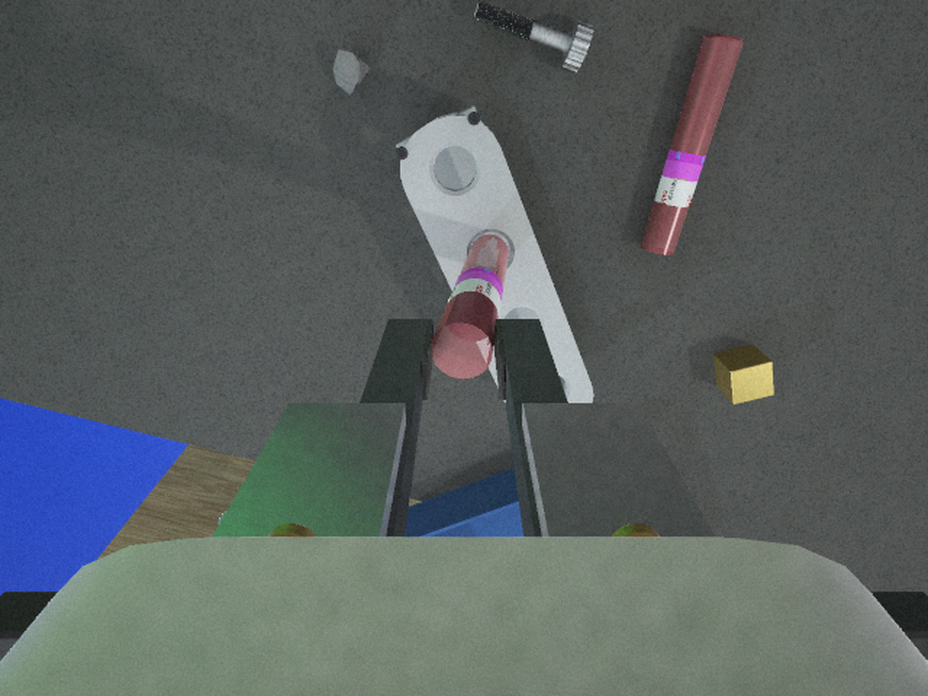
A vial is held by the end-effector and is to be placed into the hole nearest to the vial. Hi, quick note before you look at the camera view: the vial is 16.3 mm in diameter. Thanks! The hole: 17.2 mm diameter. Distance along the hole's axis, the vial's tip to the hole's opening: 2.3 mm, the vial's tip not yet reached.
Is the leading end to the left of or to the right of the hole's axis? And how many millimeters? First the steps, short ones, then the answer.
Leading end at [489, 252], hole at [490, 252]
Gap along the axis ≈ 2.3 mm
Pushed straight in, it lands at [489, 251]
Its miss has a component of 1.0 px to the left
Scale that way ≈ 2.36 px/mm
Offset = 1.0 / 2.36 = 0.4 mm
=> 0.4 mm left
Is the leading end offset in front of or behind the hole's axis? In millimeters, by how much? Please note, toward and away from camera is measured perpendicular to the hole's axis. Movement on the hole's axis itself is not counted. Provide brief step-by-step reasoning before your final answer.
Leading end at [489, 252], hole at [490, 252]
Gap along the axis ≈ 2.3 mm
Pushed straight in, it lands at [489, 251]
Its miss has a component of 1.6 px toward the viewer
Scale that way ≈ 2.3 px/mm
Offset = 1.6 / 2.3 = 0.7 mm
=> 0.7 mm in front
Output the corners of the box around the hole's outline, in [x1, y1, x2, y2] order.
[470, 232, 510, 272]
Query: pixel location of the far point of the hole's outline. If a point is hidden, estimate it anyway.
[493, 272]
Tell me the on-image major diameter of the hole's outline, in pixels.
41
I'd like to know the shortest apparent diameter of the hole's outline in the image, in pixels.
39
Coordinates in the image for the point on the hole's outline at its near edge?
[487, 233]
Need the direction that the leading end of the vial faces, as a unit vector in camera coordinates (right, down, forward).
[0.12, -0.44, 0.89]
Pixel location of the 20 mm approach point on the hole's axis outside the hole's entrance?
[492, 266]
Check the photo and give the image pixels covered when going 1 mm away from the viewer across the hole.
2.3
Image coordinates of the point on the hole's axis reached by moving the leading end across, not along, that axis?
[490, 254]
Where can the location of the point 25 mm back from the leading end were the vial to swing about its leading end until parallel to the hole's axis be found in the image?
[492, 270]
